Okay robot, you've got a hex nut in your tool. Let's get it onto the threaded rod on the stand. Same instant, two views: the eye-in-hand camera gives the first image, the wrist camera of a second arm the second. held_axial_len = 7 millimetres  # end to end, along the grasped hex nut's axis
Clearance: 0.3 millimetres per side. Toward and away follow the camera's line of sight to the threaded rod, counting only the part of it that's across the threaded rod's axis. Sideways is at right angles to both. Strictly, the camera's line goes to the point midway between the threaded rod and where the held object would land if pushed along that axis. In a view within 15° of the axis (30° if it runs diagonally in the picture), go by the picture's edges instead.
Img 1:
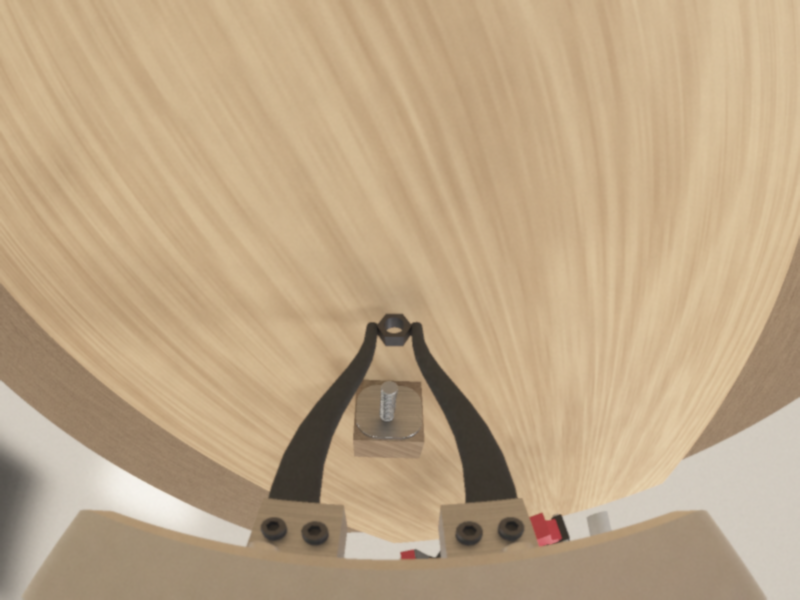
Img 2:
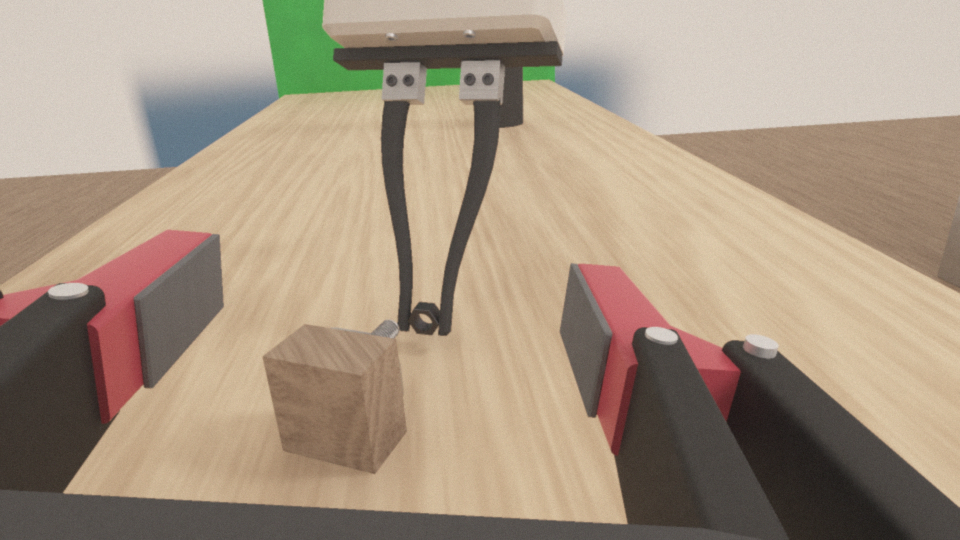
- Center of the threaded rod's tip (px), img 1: (389, 387)
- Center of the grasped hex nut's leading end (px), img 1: (394, 335)
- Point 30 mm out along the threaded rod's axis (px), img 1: (393, 346)
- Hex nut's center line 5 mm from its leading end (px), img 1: (394, 327)
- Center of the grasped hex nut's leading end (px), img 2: (422, 322)
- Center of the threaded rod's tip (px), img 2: (390, 327)
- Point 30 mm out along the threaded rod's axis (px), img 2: (424, 295)
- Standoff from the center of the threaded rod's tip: 25.0 mm
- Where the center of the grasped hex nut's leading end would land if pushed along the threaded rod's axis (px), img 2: (395, 351)
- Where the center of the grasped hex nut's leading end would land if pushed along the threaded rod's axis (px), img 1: (391, 369)

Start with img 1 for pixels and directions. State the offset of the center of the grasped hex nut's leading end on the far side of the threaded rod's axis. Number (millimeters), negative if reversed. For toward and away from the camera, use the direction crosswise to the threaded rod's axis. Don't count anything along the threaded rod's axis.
10.7

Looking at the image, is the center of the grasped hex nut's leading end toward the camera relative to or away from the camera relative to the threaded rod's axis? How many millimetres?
Away, 10.7 mm

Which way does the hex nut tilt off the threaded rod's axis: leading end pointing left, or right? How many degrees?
Right, 3.9 degrees

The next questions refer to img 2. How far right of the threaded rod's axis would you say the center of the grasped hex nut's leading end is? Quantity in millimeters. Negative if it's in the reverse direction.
7.8

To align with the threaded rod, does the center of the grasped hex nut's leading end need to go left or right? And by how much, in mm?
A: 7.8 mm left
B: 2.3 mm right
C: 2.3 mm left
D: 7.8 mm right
A
